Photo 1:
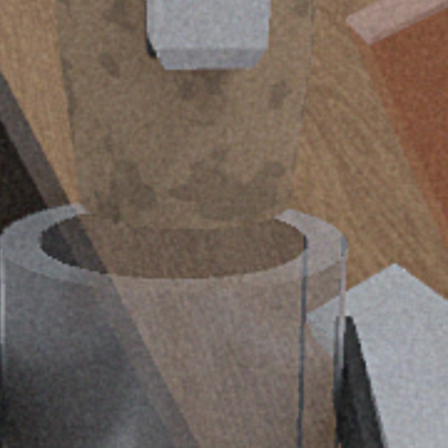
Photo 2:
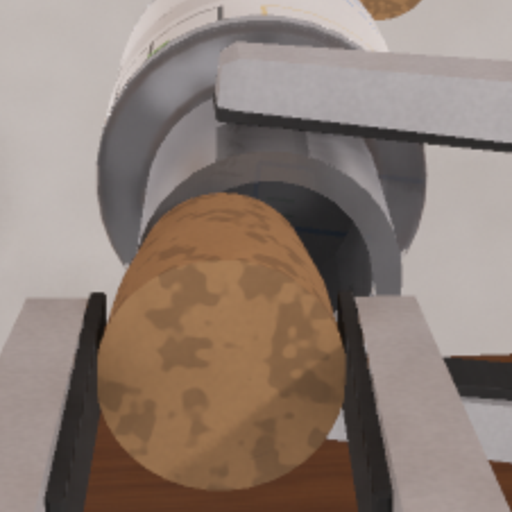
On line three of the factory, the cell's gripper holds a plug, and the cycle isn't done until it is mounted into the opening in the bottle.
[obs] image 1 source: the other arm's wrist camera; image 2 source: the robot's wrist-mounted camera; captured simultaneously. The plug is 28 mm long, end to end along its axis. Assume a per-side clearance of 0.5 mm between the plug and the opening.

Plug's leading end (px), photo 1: [185, 201]
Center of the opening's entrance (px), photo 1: [173, 239]
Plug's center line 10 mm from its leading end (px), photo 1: [186, 91]
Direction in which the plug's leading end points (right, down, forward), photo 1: [-0.01, 0.96, 0.27]
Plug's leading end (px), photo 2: [222, 273]
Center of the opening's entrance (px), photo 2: [268, 280]
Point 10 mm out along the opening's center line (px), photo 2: [270, 313]
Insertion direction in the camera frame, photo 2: [-0.06, -0.30, 0.95]
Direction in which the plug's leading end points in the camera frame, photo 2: [-0.06, -0.30, 0.95]
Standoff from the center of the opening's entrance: 2.0 mm
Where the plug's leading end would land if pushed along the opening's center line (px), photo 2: [222, 266]
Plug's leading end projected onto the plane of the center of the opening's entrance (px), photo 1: [184, 223]

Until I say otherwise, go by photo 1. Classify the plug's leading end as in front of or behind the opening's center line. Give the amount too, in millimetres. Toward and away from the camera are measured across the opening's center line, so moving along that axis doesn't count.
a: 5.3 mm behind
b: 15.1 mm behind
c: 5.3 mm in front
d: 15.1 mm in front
a

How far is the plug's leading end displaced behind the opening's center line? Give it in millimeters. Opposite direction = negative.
5.3

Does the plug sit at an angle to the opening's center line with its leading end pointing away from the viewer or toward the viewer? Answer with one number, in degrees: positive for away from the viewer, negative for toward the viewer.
0

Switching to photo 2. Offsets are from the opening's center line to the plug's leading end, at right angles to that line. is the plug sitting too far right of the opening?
no

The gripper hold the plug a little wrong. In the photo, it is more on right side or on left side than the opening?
Left side

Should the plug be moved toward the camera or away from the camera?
away from the camera

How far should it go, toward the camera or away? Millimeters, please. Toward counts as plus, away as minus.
-1.8 mm
